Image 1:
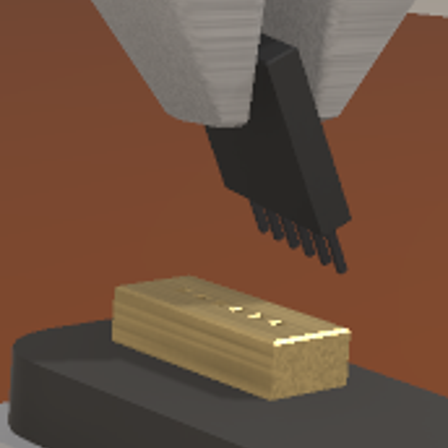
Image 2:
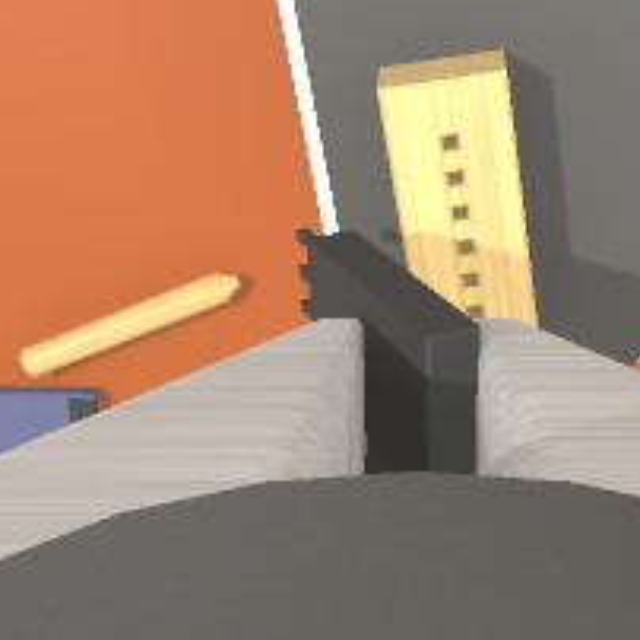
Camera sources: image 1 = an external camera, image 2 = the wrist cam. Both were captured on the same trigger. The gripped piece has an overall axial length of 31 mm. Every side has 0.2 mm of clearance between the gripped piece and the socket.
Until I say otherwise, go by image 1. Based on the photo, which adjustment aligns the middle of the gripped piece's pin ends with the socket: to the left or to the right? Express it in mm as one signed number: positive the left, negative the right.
8.3
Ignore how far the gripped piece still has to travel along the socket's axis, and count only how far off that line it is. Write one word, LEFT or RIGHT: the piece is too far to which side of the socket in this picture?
RIGHT
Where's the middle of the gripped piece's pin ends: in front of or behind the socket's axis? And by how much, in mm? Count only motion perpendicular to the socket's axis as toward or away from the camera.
behind, 14.6 mm
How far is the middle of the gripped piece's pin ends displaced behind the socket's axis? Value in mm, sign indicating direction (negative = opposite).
14.6
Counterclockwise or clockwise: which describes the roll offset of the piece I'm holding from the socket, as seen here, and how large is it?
Clockwise, 9°.
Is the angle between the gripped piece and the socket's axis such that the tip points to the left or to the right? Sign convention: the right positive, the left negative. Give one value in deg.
19
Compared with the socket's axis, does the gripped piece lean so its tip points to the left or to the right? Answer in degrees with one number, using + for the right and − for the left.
19
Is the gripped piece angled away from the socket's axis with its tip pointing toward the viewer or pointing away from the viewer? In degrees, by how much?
away, 19°
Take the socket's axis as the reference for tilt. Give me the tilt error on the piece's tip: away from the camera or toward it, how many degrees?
Away from the camera, 19°
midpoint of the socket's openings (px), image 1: [230, 306]
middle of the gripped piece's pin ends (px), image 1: [302, 250]
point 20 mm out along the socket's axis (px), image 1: [241, 141]
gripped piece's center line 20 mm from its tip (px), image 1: [258, 114]
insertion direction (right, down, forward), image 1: [-0.08, 0.99, 0.13]
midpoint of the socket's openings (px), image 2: [463, 231]
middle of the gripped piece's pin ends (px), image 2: [306, 321]
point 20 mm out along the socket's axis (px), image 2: [467, 328]
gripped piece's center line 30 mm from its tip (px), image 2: [446, 456]
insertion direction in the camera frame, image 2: [0.01, -0.50, 0.87]
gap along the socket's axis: 3.9 mm
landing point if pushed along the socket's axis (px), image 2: [310, 303]
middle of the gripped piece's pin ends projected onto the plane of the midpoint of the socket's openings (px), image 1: [300, 281]
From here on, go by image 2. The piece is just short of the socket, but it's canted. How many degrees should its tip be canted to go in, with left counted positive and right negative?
-26°
